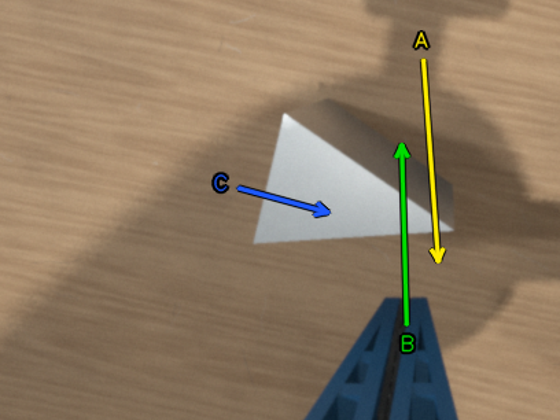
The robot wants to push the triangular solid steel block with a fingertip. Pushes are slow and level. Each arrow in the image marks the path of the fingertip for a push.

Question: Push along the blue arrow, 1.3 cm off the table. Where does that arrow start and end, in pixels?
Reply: From [239, 188] to [327, 212]

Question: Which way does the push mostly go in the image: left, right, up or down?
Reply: right

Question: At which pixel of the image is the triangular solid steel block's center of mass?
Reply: [348, 175]

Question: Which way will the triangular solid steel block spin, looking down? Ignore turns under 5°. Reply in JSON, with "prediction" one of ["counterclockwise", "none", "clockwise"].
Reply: {"prediction": "counterclockwise"}
